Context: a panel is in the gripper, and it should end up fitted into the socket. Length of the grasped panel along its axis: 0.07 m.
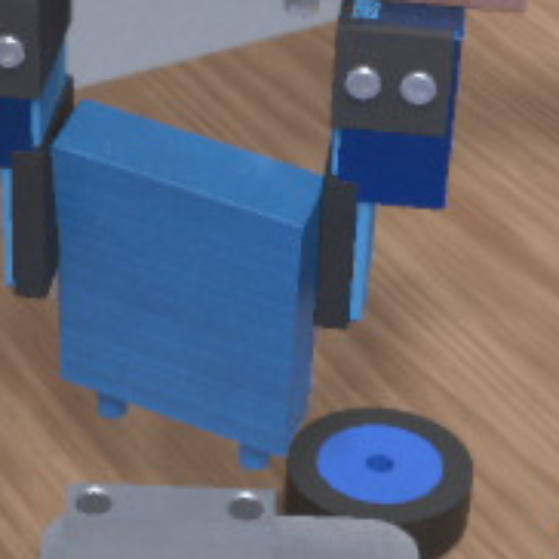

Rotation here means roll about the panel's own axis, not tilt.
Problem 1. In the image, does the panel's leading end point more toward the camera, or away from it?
Away
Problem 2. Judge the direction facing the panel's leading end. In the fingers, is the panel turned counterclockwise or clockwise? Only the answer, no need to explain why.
Counterclockwise
